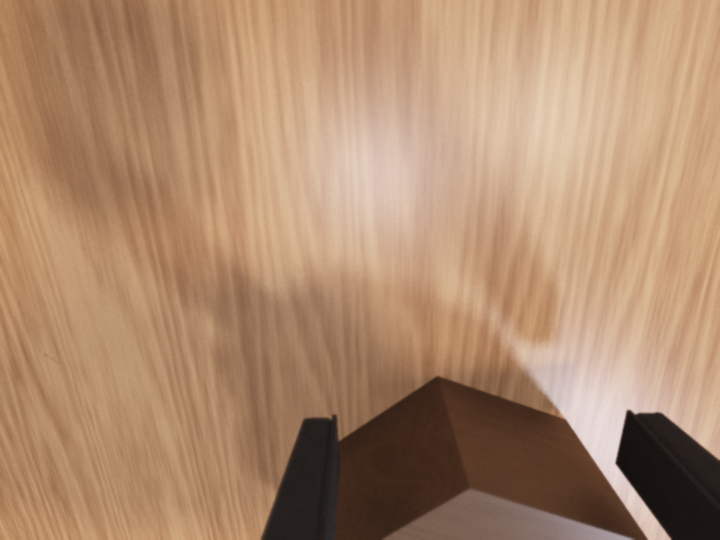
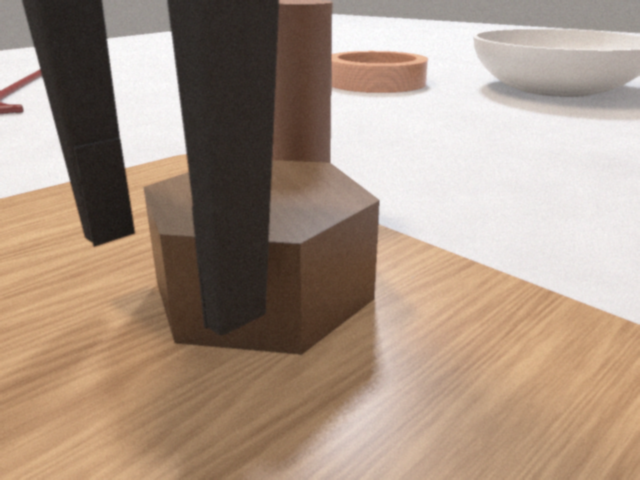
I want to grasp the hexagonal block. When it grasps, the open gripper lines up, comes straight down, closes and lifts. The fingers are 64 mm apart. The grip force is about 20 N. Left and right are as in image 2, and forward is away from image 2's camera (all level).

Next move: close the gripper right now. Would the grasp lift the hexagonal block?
No.
